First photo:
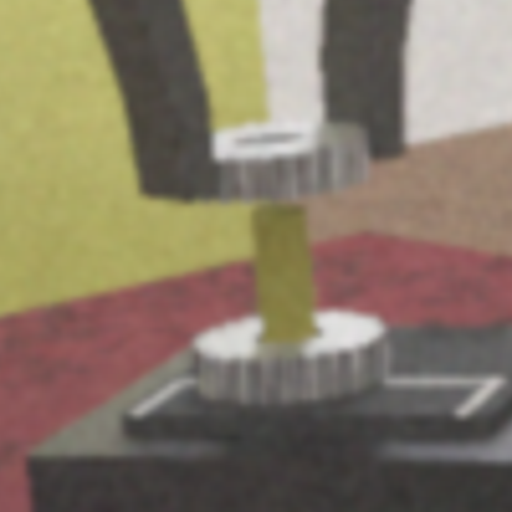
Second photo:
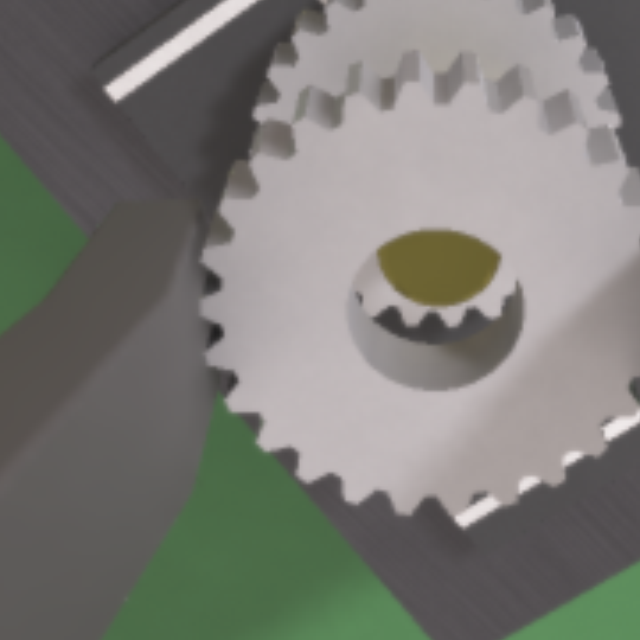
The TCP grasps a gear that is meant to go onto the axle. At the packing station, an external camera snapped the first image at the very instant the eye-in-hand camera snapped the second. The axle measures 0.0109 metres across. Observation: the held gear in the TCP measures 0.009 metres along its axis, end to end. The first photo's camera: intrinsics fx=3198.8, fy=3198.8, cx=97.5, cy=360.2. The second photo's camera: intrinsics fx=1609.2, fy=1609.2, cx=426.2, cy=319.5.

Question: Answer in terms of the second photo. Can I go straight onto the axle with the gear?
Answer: Yes. It's lined up and straight, so guide it straight on.
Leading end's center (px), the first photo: (272, 184)
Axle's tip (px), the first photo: (277, 207)
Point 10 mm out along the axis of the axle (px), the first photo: (273, 155)
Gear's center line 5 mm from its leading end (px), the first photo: (269, 159)
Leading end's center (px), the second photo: (434, 268)
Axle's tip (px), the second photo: (439, 254)
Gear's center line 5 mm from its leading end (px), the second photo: (435, 292)
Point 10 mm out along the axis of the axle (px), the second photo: (441, 301)
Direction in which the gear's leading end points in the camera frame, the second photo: [-0.01, -0.42, 0.91]
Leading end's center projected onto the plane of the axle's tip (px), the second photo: (433, 248)
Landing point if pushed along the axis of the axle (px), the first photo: (274, 207)
